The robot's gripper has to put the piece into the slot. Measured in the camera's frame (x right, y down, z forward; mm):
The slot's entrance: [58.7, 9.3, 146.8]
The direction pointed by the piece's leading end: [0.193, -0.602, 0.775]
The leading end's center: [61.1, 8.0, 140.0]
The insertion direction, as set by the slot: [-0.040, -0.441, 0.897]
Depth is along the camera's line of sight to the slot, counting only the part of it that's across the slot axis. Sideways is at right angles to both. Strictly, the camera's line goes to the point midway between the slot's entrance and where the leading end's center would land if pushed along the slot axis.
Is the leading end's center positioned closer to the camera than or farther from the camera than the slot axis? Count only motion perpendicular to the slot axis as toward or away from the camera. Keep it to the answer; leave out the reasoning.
closer
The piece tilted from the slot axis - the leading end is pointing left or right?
right
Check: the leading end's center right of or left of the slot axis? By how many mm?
right, 4 mm
